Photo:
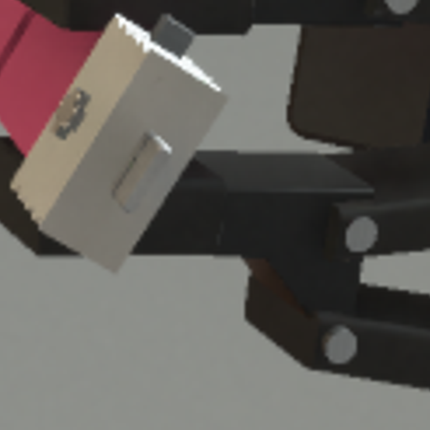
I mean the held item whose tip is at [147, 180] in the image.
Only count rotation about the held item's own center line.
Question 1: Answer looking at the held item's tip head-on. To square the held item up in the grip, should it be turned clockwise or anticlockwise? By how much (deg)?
anticlockwise, 26 degrees
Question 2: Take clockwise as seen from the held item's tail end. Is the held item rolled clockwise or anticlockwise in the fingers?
anticlockwise
